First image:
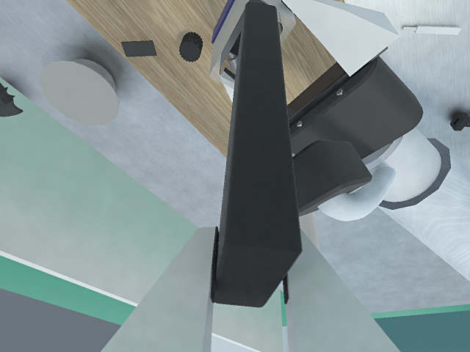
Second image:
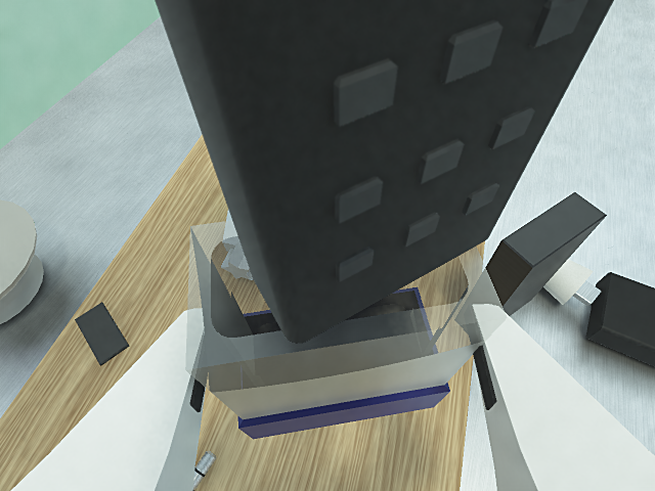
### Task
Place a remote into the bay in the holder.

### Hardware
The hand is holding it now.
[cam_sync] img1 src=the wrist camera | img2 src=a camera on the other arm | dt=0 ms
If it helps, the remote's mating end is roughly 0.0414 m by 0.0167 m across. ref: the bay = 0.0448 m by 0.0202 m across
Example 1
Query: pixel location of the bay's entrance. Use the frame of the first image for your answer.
(249, 52)

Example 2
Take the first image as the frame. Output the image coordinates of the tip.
(254, 43)

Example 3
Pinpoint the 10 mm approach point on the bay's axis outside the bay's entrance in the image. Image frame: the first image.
(249, 60)

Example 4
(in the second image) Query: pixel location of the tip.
(373, 254)

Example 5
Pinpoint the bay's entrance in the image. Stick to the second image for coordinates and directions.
(336, 268)

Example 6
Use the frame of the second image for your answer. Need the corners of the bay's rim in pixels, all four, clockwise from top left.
(211, 239), (439, 207), (475, 299), (211, 341)

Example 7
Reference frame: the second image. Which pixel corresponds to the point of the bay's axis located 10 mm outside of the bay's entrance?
(336, 237)

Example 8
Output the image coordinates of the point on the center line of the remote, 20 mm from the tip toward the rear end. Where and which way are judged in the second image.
(384, 173)

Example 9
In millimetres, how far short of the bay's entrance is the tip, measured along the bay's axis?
2.1 mm

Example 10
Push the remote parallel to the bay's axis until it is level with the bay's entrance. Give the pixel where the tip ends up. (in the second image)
(373, 260)

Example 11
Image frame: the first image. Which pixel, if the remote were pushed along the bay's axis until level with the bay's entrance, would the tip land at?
(254, 41)

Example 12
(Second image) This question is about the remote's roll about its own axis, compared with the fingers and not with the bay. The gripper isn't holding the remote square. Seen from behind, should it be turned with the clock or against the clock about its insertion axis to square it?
It should be turned against the clock.

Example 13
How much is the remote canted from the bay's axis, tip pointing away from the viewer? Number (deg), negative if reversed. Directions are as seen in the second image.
-2

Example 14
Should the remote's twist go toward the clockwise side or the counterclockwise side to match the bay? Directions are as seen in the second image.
clockwise

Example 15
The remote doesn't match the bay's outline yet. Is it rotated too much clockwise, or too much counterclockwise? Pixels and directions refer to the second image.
It's rotated too much counterclockwise.

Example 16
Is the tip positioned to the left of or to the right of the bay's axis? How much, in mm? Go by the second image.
Right, 6.5 mm

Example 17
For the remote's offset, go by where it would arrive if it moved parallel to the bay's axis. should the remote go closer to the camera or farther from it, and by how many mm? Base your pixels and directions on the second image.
closer to the camera, 2.3 mm

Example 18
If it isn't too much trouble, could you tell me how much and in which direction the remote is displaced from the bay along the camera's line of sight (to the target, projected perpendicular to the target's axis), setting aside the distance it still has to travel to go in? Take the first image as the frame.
6.1 mm toward the camera

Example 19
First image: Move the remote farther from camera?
Yes
